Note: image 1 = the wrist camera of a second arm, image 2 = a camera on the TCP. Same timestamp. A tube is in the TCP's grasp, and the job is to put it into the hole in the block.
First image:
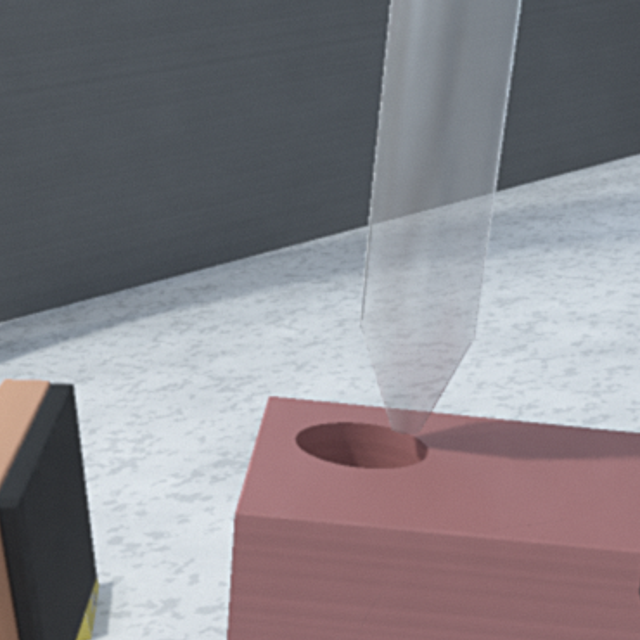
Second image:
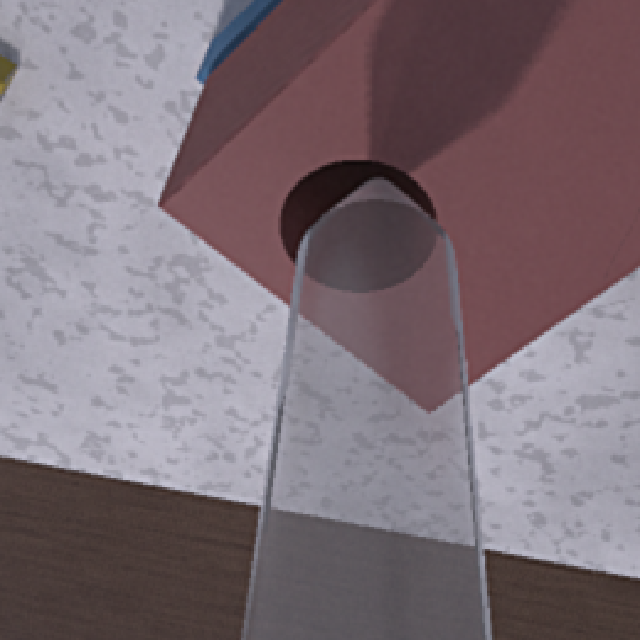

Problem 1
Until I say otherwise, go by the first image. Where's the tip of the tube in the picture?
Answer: (405, 429)

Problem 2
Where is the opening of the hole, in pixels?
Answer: (362, 444)

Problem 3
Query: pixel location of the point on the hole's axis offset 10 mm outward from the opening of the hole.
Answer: (367, 397)

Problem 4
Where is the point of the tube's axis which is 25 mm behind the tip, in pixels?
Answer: (419, 310)

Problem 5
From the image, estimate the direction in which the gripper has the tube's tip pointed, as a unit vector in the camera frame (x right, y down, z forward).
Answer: [-0.10, 0.92, 0.39]

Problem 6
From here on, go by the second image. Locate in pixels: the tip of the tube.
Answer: (378, 193)

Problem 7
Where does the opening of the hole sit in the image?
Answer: (358, 229)

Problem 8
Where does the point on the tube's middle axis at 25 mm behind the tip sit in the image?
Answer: (376, 284)

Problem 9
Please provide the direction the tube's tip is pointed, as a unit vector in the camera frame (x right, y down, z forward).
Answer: [0.00, -0.56, 0.83]

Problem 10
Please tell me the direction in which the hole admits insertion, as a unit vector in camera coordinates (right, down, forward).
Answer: [0.00, -0.56, 0.83]

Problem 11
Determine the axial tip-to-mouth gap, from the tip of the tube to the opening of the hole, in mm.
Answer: 3

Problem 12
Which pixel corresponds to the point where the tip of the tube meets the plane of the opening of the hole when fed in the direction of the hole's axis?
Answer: (378, 184)

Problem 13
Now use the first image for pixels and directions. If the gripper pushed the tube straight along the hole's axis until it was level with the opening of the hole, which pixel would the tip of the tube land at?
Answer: (404, 442)

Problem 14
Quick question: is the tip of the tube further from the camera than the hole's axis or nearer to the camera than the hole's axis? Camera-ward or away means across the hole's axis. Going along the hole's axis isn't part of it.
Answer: Further

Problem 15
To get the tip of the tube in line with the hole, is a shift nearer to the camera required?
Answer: Yes

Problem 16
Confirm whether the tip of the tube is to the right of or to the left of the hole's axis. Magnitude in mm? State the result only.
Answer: 9 mm right

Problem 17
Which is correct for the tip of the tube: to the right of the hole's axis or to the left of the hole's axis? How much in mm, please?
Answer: 9 mm right

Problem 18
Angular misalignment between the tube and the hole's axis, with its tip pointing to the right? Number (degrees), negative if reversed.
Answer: 0.0
